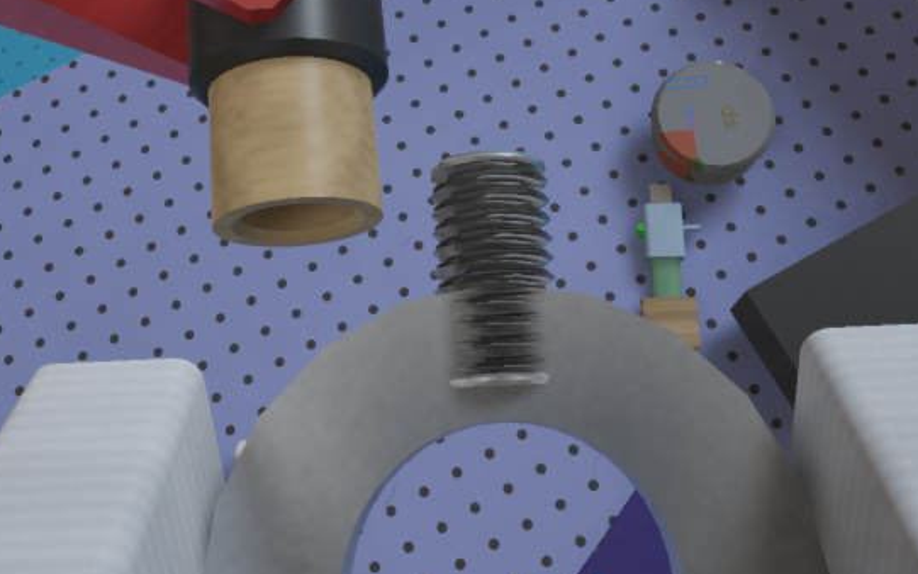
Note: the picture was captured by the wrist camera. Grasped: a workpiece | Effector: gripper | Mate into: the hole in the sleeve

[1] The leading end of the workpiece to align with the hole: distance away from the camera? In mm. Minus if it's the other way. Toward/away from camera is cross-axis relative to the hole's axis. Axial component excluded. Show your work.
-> Tip at (488, 166), hole at (298, 223)
Gap along the axis ≈ 0.7 mm
Pushed straight in, it lands at (486, 155)
Its miss has a component of 48.6 px towards the camera
Scale that way ≈ 4.28 px/mm
Offset = 48.6 / 4.28 = 11.4 mm
=> 11.4
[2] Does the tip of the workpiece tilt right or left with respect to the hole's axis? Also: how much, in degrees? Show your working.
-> Tip at (488, 166)
20 mm back along its center line: (505, 483)
If it were straight, that would be at (531, 480)
The difference has a component of 24.1 px left
At about 16.53 px/mm, that's 24.1 / 16.53 = 1.5 mm
Its tail end leans asin(1.5 / 20) = 4° that way, so its tip points right
=> 4° right
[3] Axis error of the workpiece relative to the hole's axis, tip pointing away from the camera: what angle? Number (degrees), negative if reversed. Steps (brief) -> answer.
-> If it were straight, the workpiece would be seen about 71° from end-on
It's seen about 74° from end-on
Its tail end leans 74 - 71 = 3° away from the camera, so its tip points towards the camera
=> -3
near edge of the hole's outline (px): (292, 206)
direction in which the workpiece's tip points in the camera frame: [-0.04, -0.95, 0.32]
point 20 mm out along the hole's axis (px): (315, 499)
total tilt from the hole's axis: 5°
